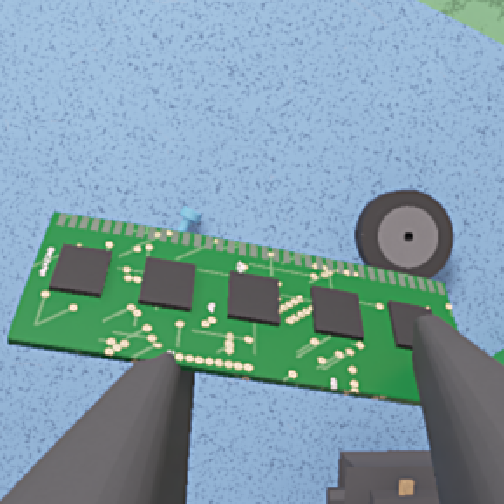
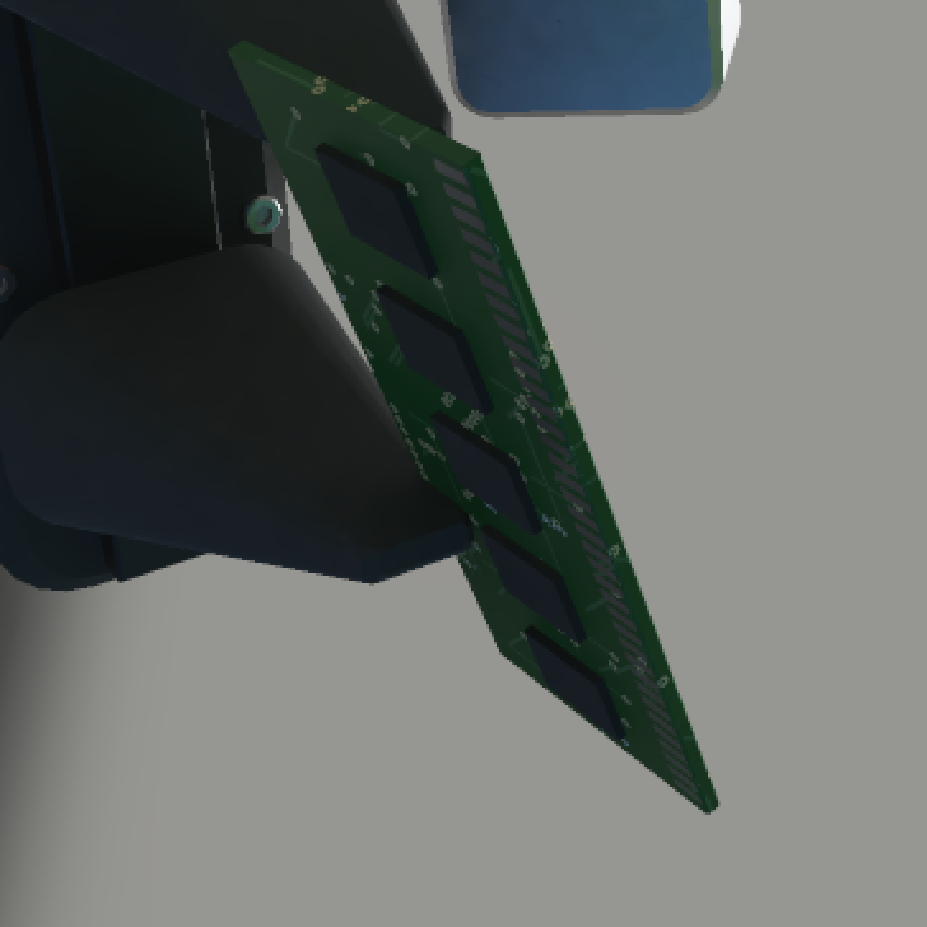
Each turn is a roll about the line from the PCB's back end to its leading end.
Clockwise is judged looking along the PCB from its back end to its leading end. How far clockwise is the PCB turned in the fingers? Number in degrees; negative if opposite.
18

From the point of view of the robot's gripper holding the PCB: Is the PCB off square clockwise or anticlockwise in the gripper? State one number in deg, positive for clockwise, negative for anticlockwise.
18

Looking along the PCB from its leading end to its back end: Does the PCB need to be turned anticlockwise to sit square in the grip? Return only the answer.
No

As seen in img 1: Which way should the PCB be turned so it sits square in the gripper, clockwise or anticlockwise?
Anticlockwise
